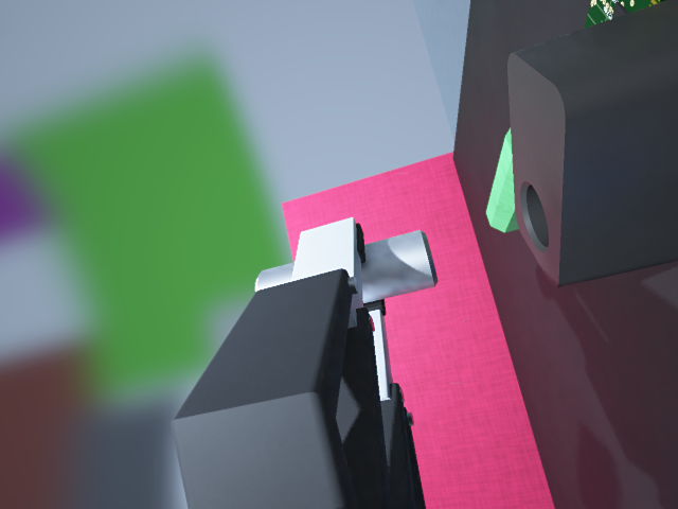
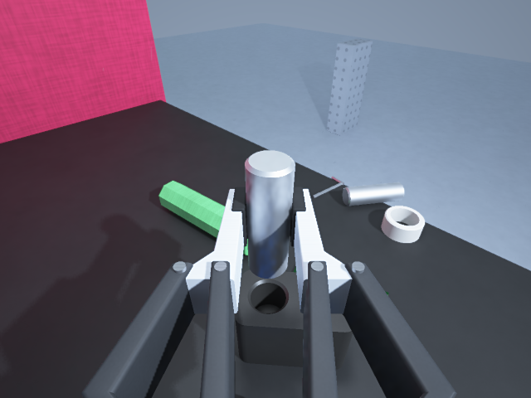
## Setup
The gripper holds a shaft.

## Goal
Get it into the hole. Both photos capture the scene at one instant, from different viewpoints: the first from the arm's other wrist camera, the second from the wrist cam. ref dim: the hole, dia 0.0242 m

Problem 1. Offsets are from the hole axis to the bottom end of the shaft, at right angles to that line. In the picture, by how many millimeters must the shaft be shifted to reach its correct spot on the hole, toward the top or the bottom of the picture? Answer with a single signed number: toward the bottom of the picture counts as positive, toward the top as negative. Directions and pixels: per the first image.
-5.2 mm

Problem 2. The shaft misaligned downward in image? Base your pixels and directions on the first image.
Yes

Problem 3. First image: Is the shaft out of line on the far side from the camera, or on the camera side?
On the camera side, 6.1 mm.

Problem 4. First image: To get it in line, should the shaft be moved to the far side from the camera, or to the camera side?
To the far side from the camera, 6.1 mm.
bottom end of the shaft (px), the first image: [431, 257]
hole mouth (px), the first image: [533, 217]
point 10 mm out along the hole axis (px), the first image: [506, 224]
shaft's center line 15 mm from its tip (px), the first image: [393, 266]
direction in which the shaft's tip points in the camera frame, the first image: [0.95, -0.24, -0.19]
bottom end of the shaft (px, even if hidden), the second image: [267, 264]
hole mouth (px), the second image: [268, 295]
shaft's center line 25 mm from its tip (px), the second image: [268, 233]
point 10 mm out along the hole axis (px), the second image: [268, 286]
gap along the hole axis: 40.1 mm
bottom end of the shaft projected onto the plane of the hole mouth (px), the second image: [267, 306]
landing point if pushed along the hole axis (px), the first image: [542, 229]

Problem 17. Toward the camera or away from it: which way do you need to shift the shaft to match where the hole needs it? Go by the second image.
Away

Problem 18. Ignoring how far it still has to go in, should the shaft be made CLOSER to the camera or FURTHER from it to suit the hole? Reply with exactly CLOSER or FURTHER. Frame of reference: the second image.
FURTHER
